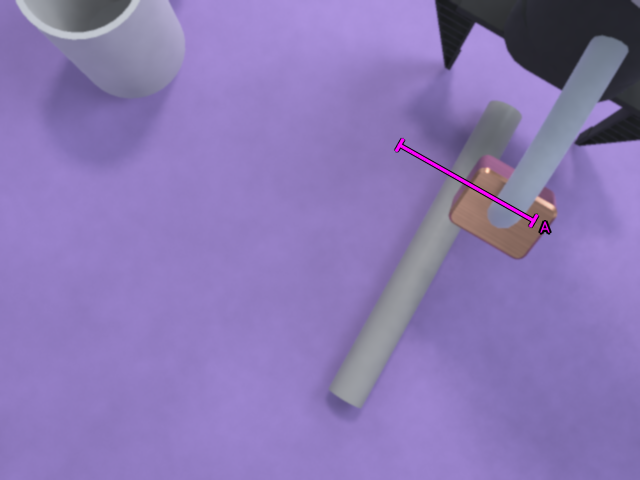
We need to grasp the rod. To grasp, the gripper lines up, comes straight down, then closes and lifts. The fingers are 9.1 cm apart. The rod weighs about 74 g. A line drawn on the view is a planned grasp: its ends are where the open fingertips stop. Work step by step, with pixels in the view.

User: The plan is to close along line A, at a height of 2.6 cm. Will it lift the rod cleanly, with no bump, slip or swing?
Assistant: Open fingertips: (399, 145) and (533, 220)
Way in: clear.
Between the pads: nothing. They close 0.3 cm short of it.
Answer: No
